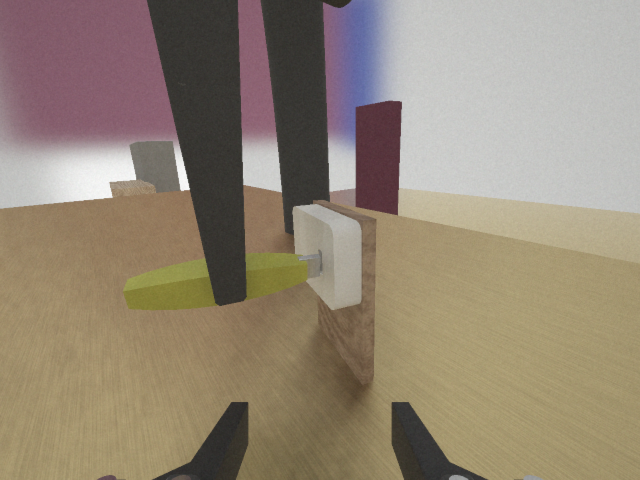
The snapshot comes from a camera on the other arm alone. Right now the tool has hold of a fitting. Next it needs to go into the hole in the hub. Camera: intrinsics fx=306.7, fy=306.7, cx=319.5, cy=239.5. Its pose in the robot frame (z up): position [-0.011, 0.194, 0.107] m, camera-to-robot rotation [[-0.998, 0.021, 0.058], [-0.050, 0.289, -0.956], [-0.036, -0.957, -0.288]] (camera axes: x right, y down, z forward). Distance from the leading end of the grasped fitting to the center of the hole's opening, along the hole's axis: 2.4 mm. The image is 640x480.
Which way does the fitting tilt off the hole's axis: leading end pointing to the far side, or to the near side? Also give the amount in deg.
Near side, 3°
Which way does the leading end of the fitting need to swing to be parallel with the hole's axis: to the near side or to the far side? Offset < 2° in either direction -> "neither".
Far side
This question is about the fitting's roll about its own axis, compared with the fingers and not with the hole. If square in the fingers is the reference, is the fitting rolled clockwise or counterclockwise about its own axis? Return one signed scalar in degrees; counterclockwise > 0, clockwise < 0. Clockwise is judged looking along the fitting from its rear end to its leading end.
-12
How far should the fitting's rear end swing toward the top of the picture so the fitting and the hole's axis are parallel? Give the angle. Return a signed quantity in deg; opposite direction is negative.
-2
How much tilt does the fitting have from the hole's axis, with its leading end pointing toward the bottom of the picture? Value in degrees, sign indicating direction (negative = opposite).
2
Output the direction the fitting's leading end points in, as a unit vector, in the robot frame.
[-0.94, -0.35, 0.00]
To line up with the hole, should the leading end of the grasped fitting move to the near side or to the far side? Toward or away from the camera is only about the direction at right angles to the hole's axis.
Far side
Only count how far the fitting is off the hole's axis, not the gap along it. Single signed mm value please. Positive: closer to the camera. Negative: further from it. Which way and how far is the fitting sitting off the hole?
4.4
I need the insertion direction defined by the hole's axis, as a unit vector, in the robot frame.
[-0.91, -0.42, 0.00]
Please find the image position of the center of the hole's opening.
(320, 261)
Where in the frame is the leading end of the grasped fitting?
(319, 265)
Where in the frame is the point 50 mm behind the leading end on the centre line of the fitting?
(195, 283)
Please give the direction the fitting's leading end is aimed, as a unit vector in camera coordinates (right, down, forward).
[0.95, -0.12, 0.29]
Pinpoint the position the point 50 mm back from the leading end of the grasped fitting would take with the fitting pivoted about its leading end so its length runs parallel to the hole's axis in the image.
(195, 287)
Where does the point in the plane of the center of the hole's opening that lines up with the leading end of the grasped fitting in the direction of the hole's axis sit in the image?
(324, 264)
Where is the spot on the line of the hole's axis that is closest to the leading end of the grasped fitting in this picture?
(315, 262)
